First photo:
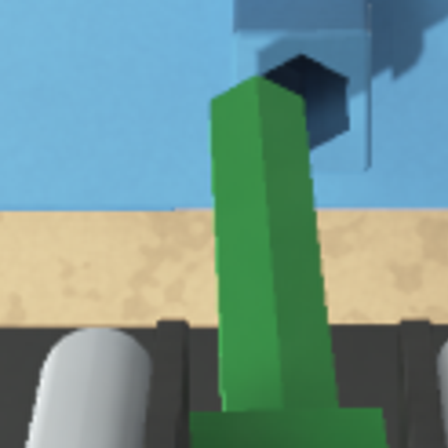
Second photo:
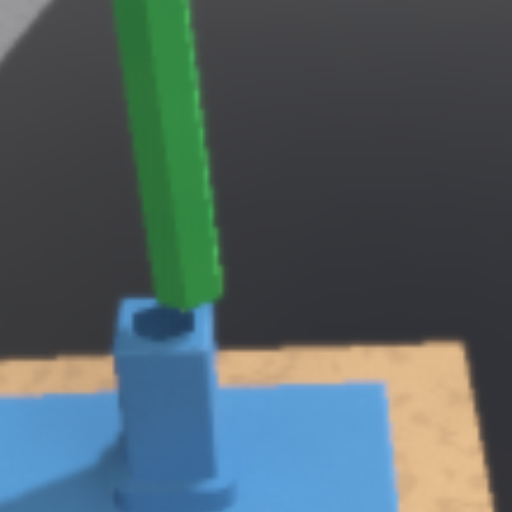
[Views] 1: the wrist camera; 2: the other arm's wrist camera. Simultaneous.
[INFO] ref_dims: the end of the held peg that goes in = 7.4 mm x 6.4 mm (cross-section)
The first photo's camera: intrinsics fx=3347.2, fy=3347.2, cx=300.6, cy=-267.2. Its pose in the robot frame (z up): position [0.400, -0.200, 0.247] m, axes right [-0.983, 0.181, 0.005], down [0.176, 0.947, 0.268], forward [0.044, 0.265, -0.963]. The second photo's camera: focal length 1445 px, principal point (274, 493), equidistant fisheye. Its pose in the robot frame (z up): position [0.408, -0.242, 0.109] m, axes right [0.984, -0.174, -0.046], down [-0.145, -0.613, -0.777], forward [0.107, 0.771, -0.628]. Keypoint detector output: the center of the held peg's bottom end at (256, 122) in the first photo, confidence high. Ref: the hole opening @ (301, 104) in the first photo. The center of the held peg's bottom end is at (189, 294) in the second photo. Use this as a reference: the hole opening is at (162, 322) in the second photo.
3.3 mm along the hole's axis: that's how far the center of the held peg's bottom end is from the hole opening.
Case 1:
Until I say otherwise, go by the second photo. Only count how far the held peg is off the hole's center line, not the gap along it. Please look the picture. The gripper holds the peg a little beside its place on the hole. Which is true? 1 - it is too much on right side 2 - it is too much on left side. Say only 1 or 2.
1
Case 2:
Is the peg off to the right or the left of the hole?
It's off to the right.
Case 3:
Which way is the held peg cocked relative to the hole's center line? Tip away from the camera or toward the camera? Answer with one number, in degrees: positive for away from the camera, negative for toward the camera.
-1
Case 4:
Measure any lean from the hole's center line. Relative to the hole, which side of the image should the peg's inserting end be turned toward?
Left
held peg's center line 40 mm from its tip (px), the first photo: (278, 399)
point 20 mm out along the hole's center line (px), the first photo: (303, 221)
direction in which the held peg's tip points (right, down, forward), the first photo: [-0.04, -0.29, 0.96]
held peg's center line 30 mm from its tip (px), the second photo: (152, 18)
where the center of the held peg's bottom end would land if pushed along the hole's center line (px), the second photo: (192, 321)
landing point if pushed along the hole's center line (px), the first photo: (256, 104)
